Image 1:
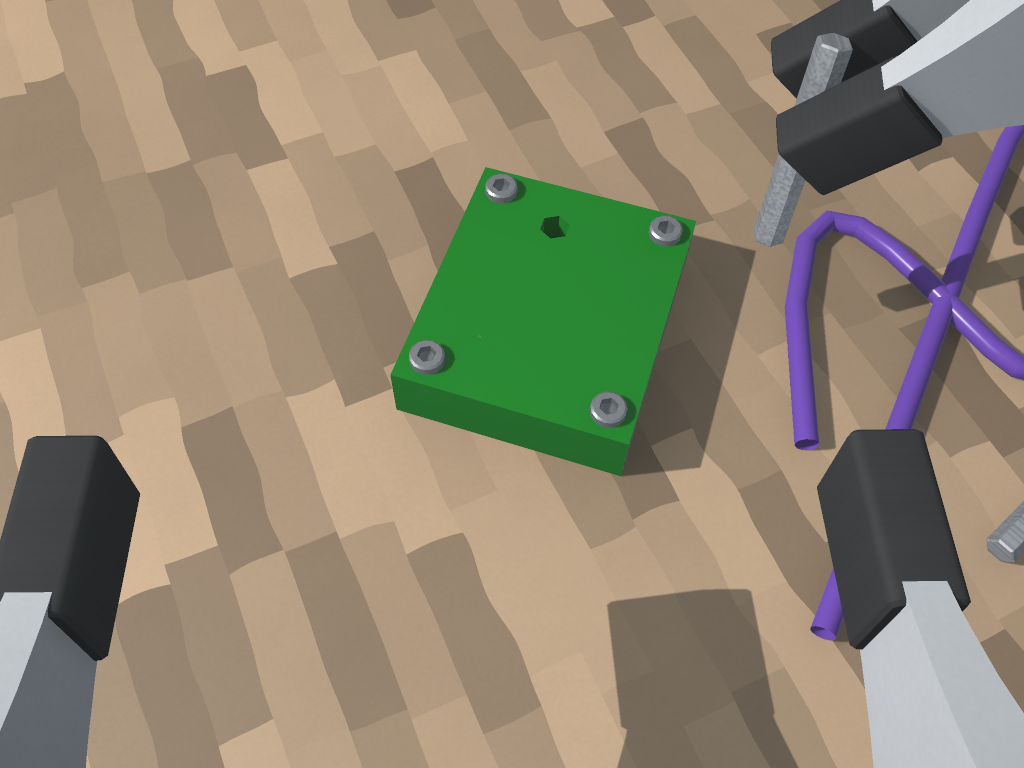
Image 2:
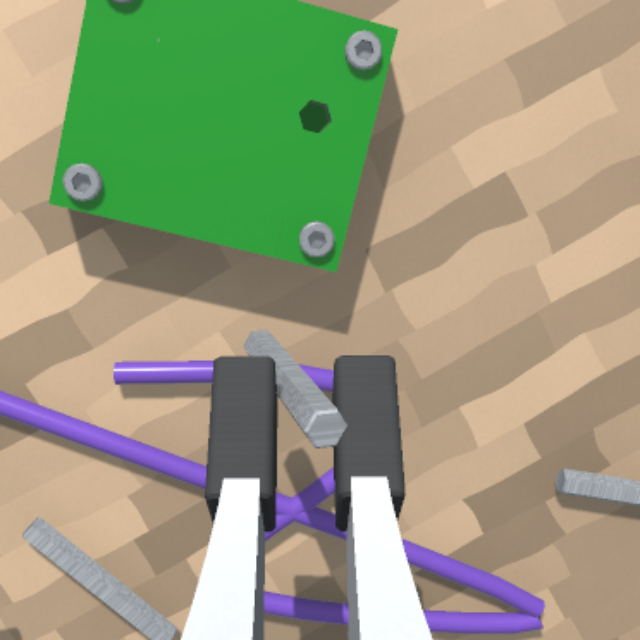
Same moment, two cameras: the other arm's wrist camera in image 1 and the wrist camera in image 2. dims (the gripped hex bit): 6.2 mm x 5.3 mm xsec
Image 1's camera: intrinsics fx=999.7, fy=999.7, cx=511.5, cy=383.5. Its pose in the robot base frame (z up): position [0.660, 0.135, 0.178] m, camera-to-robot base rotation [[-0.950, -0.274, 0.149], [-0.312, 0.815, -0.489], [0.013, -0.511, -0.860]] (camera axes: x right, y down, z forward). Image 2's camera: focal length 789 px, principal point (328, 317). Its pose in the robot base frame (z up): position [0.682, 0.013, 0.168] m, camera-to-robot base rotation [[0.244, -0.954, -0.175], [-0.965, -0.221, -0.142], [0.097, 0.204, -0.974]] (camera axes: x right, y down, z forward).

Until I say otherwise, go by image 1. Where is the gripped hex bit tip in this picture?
(767, 238)
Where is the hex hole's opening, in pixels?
(554, 227)
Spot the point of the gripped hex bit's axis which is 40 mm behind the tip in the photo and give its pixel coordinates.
(834, 45)
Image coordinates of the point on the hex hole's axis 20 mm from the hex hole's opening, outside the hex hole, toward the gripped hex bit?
(560, 160)
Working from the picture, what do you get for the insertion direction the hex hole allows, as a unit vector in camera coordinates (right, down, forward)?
[-0.01, 0.51, 0.86]
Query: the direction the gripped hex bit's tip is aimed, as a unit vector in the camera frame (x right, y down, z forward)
[-0.08, 0.67, 0.73]
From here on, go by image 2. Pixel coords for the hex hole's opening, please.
(315, 116)
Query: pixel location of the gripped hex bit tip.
(259, 344)
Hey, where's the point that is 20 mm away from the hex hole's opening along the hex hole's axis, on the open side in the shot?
(325, 111)
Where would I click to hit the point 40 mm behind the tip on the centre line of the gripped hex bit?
(325, 427)
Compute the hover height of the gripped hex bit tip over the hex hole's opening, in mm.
14 mm
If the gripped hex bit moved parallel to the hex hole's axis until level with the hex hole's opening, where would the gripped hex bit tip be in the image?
(258, 327)
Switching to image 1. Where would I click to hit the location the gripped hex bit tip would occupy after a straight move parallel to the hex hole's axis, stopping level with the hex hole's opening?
(751, 283)
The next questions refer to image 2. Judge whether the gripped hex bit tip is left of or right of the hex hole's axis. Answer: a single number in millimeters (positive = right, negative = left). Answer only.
-11
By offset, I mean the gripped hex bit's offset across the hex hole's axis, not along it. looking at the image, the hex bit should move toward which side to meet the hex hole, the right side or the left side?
the right side
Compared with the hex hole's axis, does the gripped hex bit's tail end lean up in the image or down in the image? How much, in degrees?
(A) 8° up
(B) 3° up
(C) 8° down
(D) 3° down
D
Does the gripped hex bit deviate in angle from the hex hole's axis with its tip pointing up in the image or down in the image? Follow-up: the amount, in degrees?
up, 3°
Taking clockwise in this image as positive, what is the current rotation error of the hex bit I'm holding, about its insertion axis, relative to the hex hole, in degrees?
-14°
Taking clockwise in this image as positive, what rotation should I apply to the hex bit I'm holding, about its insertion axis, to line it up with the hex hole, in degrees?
+14°
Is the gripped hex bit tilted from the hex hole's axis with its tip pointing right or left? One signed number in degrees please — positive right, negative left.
-12
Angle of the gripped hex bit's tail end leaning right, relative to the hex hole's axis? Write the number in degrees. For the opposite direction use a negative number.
12
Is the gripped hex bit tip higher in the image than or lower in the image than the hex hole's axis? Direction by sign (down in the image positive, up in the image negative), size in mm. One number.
41
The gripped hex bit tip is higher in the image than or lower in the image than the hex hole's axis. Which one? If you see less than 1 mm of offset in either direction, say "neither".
lower
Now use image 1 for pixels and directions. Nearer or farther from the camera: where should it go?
farther
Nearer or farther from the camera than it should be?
nearer
